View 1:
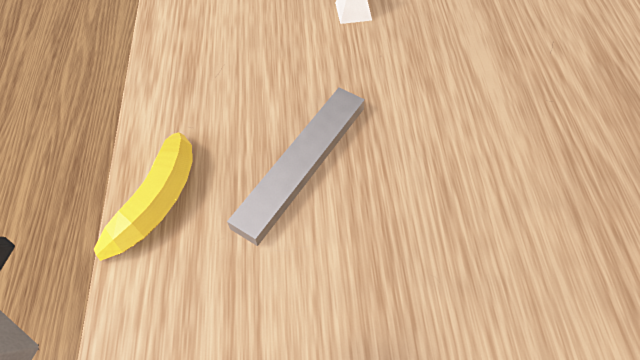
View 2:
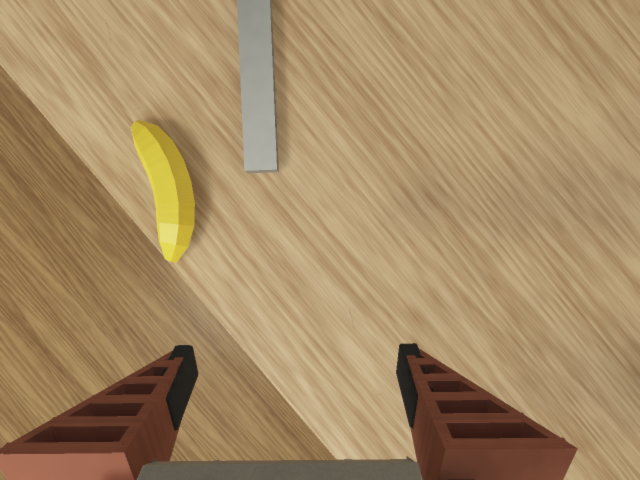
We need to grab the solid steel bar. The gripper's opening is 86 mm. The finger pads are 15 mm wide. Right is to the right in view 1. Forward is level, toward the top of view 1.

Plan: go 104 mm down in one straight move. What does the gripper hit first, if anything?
Nothing
